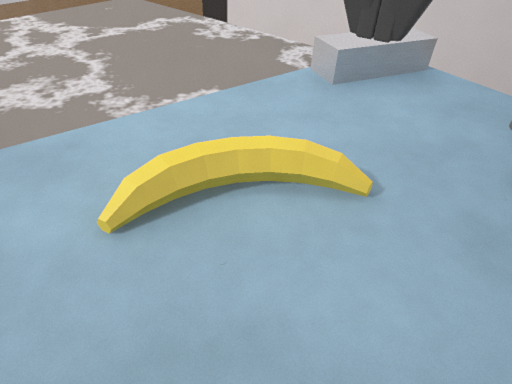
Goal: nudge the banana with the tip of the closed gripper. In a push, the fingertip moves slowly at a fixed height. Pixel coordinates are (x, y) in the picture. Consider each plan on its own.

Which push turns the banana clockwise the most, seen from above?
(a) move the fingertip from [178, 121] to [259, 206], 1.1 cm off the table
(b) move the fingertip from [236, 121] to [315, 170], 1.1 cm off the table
(b)

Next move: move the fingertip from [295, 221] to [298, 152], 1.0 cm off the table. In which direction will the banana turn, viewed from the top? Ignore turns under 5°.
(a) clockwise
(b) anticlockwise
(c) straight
b
